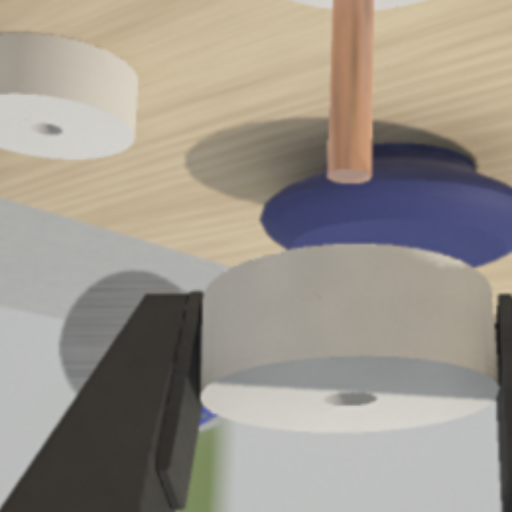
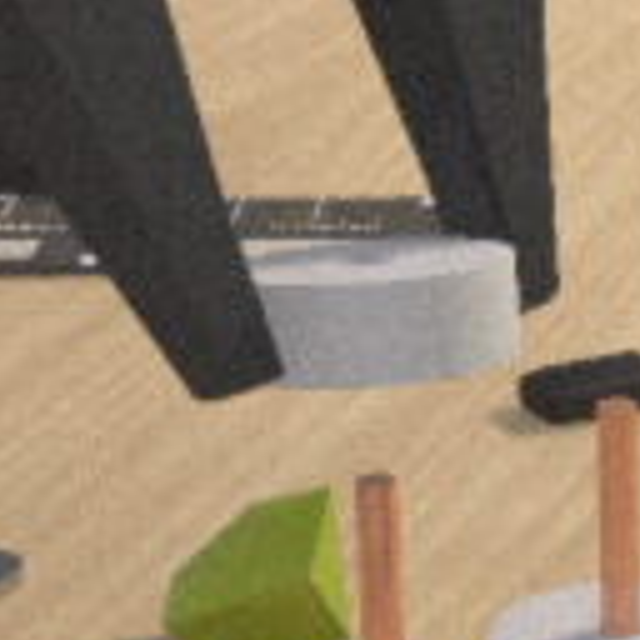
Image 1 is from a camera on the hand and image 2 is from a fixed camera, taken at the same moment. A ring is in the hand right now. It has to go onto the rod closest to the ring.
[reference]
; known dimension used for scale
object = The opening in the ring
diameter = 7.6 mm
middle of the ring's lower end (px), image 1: [347, 300]
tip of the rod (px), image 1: [349, 176]
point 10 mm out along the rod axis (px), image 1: [347, 242]
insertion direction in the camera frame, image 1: [0.03, -0.98, 0.19]
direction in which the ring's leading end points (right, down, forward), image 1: [-0.02, -0.94, 0.33]
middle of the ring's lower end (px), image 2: [376, 362]
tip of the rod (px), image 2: [376, 480]
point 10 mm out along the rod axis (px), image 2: [373, 415]
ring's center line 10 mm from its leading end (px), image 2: [370, 293]
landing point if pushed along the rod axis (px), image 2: [381, 482]
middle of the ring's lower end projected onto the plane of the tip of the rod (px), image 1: [350, 178]

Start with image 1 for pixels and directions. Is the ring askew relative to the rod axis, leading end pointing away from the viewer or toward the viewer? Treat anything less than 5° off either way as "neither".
away

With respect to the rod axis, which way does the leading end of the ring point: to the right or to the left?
left

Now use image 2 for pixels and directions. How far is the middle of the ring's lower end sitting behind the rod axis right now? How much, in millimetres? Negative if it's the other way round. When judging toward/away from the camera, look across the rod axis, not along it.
-0.8

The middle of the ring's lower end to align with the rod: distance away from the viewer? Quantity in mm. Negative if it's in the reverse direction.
0.8
